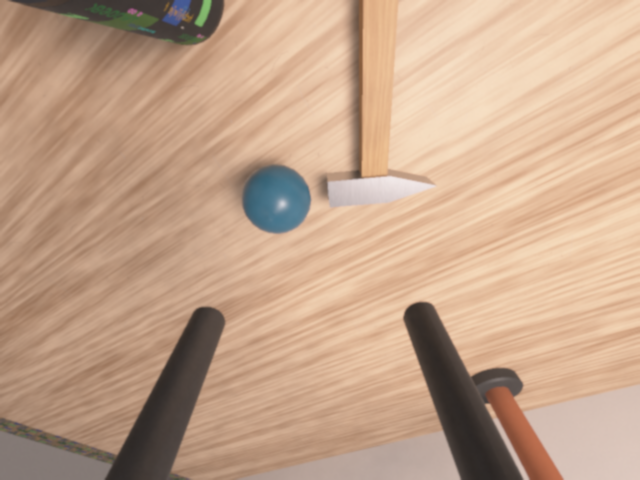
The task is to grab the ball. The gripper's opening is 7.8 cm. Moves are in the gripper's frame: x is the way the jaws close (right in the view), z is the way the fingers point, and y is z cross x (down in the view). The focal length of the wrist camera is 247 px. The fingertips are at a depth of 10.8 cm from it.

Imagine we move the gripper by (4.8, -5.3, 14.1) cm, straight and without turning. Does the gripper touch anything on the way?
No

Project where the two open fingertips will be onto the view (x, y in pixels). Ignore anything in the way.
(325, 129) and (422, 127)

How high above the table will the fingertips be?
2.1 cm

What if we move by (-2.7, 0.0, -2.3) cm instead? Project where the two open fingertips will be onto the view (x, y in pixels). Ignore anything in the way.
(129, 370) and (347, 365)

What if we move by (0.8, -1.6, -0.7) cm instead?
(231, 303) and (437, 298)

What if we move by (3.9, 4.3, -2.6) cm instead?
(317, 426) and (492, 422)

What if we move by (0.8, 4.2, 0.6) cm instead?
(259, 358) and (401, 355)

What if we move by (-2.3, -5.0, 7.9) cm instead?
(207, 154) and (338, 151)

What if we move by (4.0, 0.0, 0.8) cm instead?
(316, 302) and (485, 298)

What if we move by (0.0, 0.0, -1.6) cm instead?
(211, 351) and (415, 347)

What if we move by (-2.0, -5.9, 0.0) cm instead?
(115, 190) and (370, 185)
